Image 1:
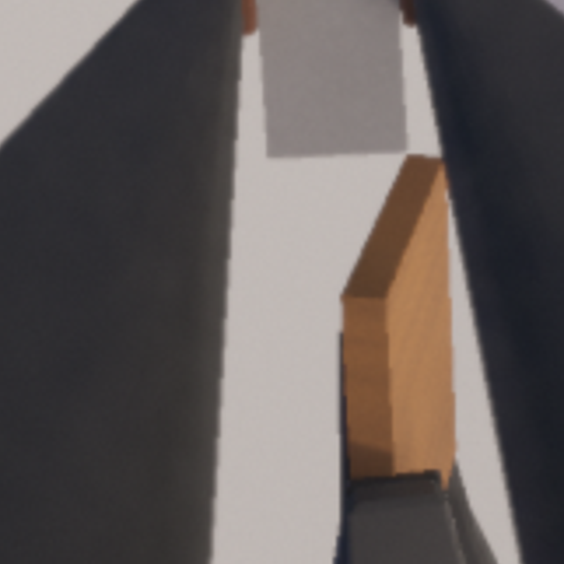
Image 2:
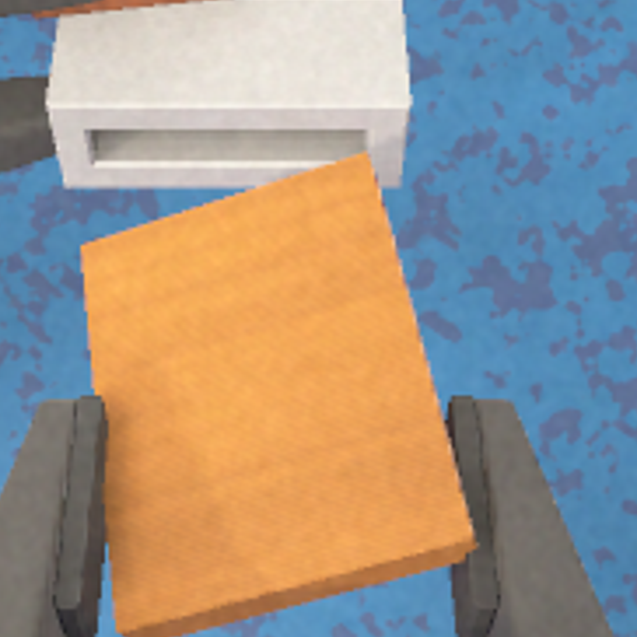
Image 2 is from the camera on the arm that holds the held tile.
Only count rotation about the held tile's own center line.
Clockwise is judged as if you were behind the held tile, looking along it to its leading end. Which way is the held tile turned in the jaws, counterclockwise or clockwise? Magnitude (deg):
17.0° counterclockwise
